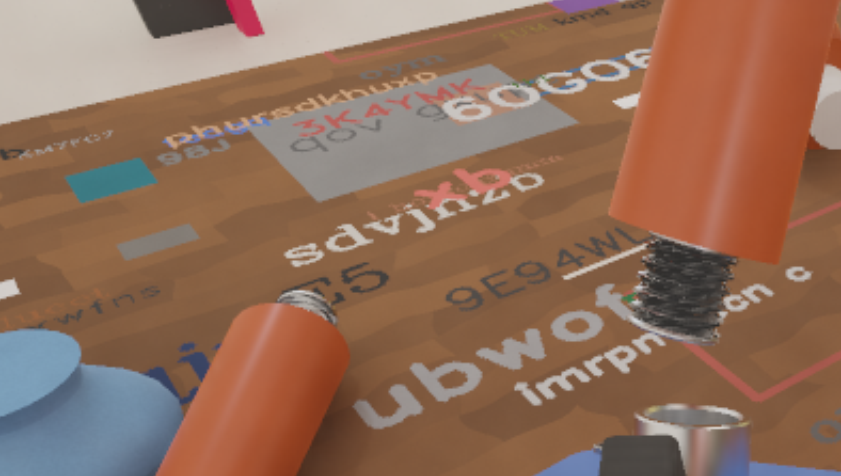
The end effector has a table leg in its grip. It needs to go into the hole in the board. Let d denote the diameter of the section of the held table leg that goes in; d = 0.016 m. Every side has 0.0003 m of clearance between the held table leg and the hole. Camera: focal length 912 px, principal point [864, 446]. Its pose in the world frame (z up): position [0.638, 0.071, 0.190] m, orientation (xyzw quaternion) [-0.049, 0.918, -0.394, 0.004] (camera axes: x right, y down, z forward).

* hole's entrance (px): [693, 414]
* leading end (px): [672, 332]
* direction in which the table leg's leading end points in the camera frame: [-0.29, 0.93, 0.22]
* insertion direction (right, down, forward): [-0.09, 0.97, 0.22]
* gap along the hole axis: 16 mm
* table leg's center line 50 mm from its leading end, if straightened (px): [686, 10]
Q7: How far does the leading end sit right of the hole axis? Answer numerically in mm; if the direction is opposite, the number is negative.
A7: -4
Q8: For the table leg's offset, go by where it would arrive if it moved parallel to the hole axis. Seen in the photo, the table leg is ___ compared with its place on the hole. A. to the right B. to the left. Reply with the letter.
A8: B
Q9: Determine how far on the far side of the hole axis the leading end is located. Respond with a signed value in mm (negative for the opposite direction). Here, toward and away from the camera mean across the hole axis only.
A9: -10
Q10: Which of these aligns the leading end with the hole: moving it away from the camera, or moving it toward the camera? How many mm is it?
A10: away, 10 mm
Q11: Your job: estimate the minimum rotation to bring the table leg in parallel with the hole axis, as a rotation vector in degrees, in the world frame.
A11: [0, 10, 6]
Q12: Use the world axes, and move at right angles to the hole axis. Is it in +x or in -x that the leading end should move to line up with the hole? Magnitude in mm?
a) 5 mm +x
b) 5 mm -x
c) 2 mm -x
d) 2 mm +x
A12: c
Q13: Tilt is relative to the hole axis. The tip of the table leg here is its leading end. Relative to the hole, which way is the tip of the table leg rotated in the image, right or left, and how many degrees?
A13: Left, 11 degrees
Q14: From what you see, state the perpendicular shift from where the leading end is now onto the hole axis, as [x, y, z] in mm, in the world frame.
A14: [-1.9, -8.9, -5.4]
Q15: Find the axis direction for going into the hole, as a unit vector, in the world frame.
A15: [0.02, 0.51, -0.86]
